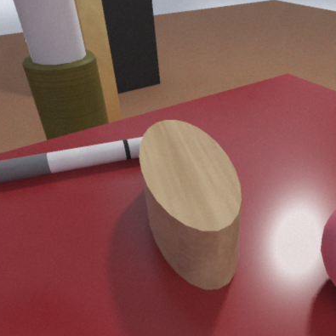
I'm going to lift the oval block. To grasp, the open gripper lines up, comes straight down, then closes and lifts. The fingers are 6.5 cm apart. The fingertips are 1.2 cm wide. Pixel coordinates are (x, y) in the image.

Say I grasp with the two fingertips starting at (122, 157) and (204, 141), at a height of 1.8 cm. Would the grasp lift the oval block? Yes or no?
No
